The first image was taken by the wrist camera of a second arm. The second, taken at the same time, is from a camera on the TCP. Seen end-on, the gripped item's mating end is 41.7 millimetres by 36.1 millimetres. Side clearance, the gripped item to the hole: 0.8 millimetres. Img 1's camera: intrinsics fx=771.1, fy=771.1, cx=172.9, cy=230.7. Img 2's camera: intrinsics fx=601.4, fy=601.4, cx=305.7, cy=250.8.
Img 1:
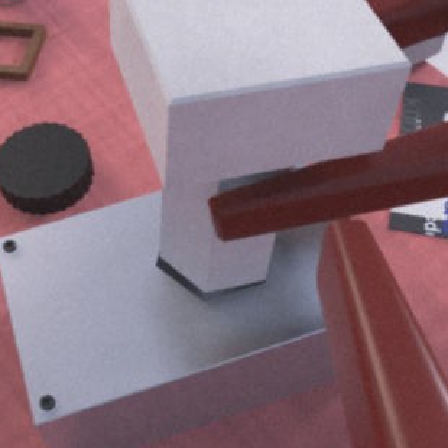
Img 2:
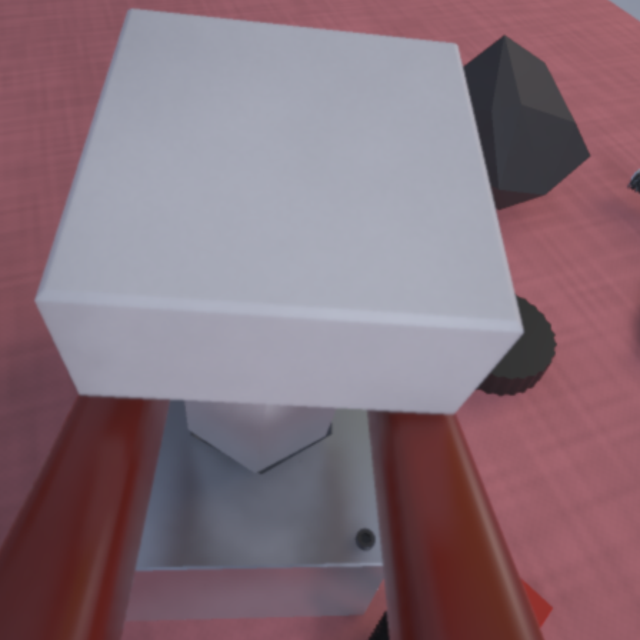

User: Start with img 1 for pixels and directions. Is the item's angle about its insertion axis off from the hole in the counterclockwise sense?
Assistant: No.

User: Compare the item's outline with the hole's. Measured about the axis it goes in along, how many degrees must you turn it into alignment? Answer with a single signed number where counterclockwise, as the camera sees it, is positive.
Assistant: +2 degrees

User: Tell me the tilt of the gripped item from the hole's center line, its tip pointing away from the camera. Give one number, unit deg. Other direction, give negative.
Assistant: -5

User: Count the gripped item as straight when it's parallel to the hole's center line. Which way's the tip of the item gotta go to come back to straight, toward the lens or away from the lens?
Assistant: Away
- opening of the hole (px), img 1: [215, 247]
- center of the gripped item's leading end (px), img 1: [218, 244]
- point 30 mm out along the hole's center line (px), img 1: [213, 195]
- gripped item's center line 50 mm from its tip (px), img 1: [232, 138]
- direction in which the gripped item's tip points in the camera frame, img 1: [-0.04, 0.62, 0.78]
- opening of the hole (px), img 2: [262, 397]
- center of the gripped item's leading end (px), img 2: [259, 395]
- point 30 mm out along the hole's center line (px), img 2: [263, 335]
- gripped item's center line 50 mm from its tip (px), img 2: [272, 300]
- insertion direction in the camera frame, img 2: [-0.06, 0.68, 0.73]
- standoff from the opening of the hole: 2.7 mm
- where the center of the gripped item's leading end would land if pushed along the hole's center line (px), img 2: [259, 400]
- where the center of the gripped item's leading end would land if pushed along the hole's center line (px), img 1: [218, 248]

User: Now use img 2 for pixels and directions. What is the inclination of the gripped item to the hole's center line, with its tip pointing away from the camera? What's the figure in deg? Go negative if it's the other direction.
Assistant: 7
